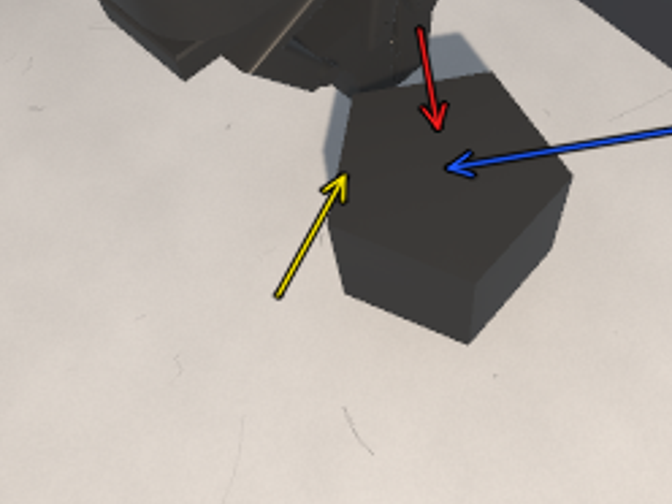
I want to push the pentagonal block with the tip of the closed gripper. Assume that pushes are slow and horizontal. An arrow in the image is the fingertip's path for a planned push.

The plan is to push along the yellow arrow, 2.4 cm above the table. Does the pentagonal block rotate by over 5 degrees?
Yes.
